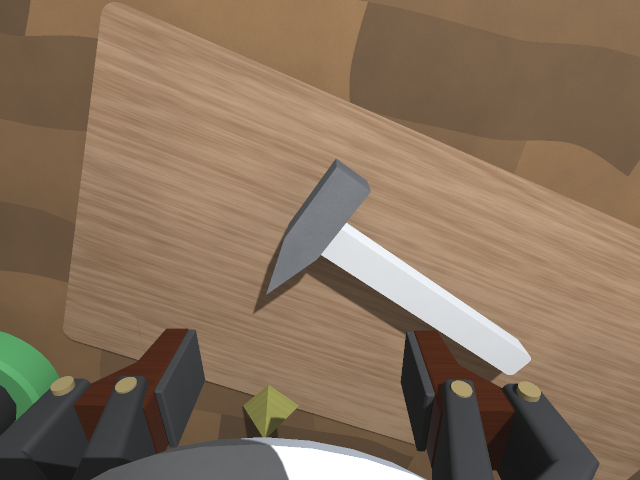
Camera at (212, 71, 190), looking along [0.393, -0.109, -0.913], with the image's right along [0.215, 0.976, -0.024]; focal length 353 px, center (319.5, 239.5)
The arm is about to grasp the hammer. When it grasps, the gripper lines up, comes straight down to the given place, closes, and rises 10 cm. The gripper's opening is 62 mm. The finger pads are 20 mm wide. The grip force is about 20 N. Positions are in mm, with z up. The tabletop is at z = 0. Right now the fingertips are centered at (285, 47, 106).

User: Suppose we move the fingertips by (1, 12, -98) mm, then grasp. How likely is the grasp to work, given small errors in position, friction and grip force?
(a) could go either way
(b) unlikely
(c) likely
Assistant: a

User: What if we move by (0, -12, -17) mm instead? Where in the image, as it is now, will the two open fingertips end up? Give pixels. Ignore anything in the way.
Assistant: (185, 327) and (360, 328)

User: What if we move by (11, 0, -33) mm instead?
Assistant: (237, 319) and (390, 320)

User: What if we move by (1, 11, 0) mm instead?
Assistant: (234, 352) and (438, 354)

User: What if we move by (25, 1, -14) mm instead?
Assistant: (238, 379) and (405, 380)

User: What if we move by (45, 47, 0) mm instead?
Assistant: (373, 435) and (556, 438)

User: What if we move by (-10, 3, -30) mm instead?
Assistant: (226, 276) and (392, 277)

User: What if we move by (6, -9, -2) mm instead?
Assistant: (182, 370) and (375, 372)

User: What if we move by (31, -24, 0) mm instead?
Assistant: (167, 432) and (344, 435)
